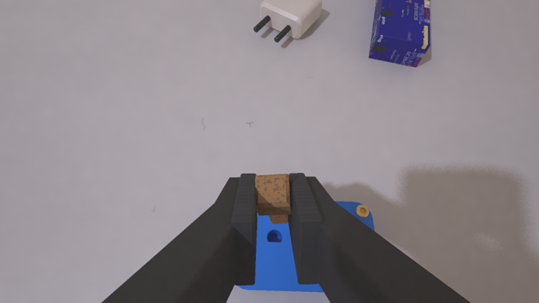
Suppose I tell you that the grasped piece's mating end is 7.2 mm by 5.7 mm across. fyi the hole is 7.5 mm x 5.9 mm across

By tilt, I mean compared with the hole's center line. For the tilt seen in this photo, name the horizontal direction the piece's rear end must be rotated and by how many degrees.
Right, 7°
